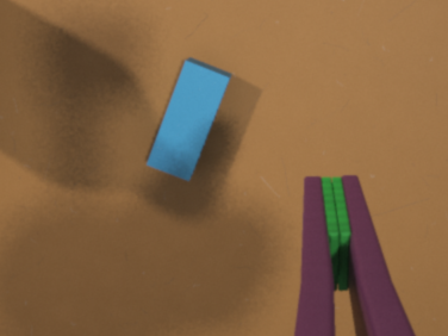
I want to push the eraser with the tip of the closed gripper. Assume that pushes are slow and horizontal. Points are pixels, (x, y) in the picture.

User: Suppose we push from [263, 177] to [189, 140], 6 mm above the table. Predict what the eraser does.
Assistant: It slides, and turns clockwise by about 25° (seen from above).
